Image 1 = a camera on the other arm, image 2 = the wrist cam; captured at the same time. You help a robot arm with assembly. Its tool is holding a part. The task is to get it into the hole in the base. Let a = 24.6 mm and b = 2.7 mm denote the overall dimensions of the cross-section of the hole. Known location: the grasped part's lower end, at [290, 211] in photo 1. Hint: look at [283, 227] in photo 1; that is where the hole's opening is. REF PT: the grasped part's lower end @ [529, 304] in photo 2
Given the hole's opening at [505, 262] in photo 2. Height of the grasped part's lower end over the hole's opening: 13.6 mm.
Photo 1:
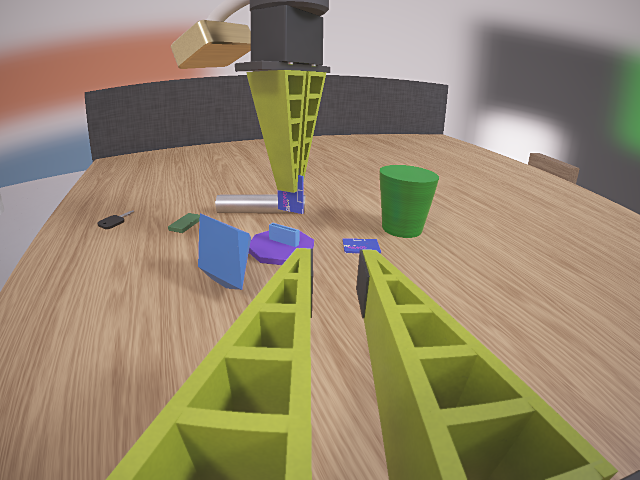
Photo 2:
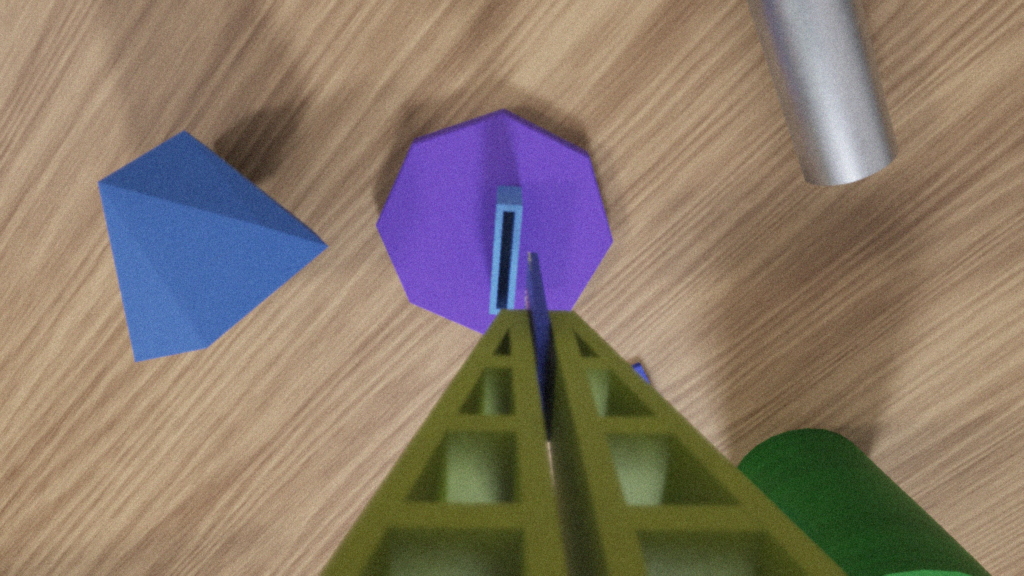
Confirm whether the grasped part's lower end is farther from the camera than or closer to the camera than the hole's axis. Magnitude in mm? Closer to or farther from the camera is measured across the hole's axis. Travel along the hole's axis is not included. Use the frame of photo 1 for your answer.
Farther, 2.6 mm
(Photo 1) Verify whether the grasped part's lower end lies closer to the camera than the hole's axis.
No
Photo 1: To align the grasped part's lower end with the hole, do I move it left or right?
Left
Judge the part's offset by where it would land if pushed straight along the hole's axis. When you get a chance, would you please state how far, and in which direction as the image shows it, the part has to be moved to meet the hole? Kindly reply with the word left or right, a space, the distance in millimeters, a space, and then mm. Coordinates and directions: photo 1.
left 6.0 mm
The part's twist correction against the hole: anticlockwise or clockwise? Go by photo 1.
The twist correction is clockwise.
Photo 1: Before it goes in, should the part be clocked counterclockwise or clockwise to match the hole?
clockwise
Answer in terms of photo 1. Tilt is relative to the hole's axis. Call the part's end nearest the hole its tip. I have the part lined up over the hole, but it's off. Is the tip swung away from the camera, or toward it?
Toward the camera.
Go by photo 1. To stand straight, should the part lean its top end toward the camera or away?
toward
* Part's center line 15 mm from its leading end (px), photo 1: [290, 194]
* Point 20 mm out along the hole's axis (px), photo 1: [283, 205]
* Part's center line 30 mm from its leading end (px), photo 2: [538, 378]
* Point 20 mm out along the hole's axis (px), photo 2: [505, 301]
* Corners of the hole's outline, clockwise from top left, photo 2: [503, 210], [515, 211], [507, 309], [495, 308]
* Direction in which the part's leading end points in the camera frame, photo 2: [-0.02, -0.42, 0.91]
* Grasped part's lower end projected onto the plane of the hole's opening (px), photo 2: [527, 277]
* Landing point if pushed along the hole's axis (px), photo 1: [290, 226]
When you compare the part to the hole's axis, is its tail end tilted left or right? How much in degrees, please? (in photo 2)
Right, 1 degree
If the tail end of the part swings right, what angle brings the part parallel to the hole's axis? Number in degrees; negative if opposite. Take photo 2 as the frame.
-1
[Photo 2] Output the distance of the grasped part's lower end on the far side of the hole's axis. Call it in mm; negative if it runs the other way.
4.1
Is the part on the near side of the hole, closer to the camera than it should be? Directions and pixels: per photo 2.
No
